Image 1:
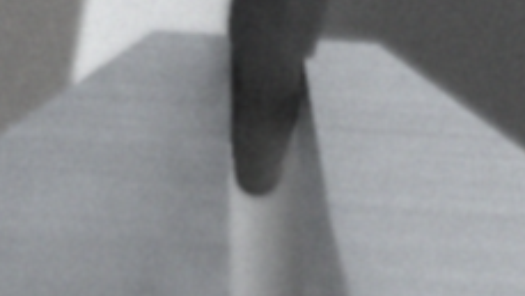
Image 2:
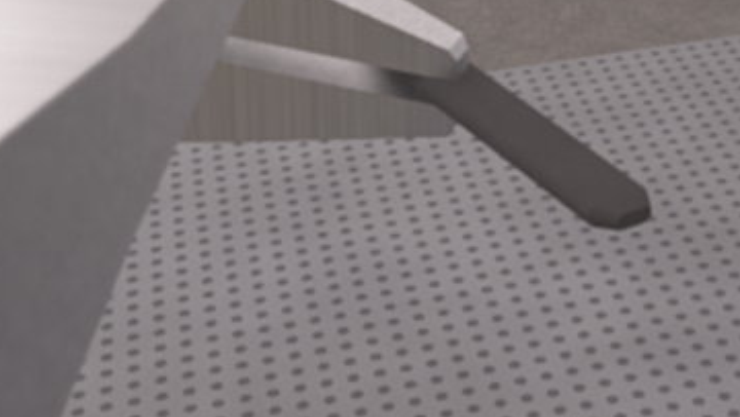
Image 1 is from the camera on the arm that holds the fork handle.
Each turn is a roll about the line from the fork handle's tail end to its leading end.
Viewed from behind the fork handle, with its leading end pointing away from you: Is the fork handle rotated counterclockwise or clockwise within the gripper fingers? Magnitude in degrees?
8 degrees counterclockwise
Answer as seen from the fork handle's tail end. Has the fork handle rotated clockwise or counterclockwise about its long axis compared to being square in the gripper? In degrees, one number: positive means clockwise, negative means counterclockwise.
-8
